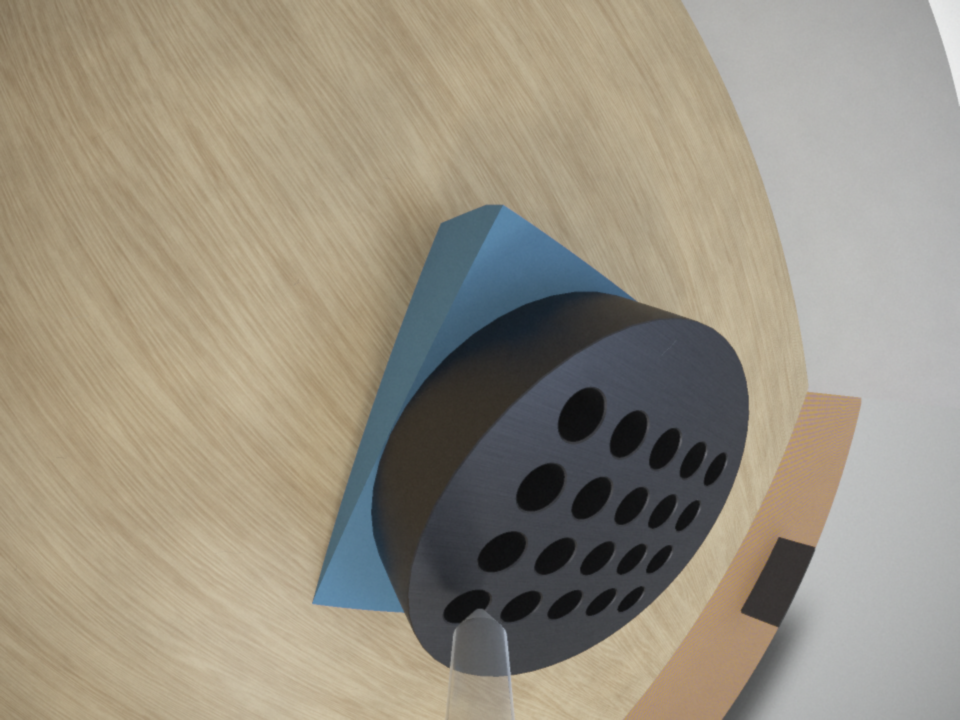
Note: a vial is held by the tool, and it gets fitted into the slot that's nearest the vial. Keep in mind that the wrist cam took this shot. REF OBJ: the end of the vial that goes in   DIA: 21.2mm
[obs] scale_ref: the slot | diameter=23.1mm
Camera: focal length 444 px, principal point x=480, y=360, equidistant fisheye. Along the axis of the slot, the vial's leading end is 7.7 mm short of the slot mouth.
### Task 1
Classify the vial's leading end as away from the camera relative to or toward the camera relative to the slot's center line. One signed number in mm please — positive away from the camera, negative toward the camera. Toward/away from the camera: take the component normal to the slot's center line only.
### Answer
-2.7

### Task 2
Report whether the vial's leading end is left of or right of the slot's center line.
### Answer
Right

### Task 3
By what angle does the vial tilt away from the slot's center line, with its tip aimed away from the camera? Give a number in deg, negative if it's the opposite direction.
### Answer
+29

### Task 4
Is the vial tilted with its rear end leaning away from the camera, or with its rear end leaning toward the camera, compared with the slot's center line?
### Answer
Toward

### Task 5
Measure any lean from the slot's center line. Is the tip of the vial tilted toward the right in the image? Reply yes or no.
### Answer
yes

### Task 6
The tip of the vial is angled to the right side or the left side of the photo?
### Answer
It is angled to the right side.

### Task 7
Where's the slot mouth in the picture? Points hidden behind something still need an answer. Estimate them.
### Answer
x=467, y=608

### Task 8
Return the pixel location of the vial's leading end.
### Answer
x=479, y=613

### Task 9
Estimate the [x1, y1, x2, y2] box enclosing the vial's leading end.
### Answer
[473, 608, 486, 618]

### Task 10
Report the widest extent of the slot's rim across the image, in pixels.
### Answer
51 px

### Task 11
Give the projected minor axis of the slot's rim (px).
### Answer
28 px

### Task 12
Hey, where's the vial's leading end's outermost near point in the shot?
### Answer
x=478, y=609

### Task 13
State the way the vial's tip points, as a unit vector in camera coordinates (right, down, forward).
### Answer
[0.00, 0.00, 1.00]

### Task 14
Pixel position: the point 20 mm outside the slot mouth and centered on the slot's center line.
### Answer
x=488, y=640

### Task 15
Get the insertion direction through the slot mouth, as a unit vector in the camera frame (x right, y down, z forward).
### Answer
[-0.44, -0.31, 0.84]

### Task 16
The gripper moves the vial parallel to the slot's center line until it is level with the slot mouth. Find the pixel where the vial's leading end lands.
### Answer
x=472, y=601
